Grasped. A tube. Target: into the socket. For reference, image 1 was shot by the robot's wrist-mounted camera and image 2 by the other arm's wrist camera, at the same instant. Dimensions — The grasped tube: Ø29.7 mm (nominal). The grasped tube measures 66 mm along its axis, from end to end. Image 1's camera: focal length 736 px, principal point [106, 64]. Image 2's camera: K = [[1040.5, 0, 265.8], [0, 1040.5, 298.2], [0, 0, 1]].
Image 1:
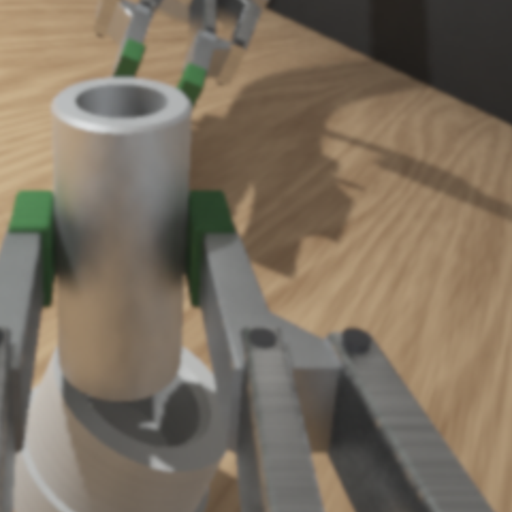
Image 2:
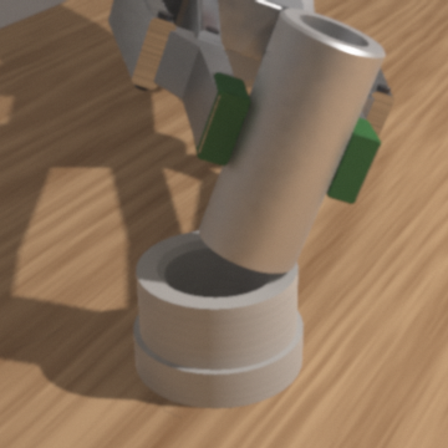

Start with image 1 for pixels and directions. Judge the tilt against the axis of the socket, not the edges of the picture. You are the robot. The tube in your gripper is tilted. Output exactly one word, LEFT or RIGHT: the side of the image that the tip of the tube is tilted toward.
RIGHT
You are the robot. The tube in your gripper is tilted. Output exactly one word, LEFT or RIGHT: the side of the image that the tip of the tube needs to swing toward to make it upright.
LEFT
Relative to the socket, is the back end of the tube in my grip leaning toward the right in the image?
No
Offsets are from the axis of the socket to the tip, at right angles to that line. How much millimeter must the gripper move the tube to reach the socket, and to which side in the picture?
8.5 mm to the right
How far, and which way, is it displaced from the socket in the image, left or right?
8.5 mm left
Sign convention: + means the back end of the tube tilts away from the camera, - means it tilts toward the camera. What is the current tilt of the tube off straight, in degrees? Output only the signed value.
-8
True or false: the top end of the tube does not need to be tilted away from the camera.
False
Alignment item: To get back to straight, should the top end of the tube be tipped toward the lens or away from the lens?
The top end should be tipped 8° away from the lens.
